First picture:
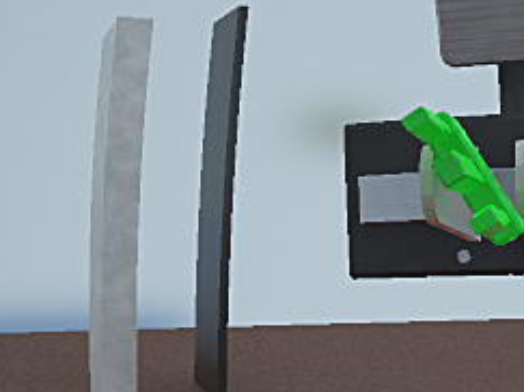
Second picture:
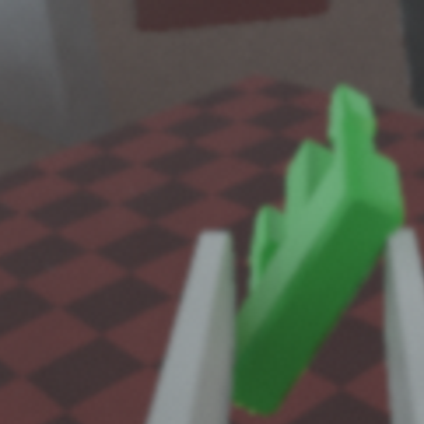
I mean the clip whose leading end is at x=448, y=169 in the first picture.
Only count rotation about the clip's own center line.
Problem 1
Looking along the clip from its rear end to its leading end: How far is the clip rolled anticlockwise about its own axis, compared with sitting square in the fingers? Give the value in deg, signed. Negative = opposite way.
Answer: -31.1
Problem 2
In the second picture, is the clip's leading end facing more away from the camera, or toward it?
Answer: away
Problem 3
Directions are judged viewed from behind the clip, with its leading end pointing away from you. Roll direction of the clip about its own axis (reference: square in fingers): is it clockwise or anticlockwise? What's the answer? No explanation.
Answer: clockwise
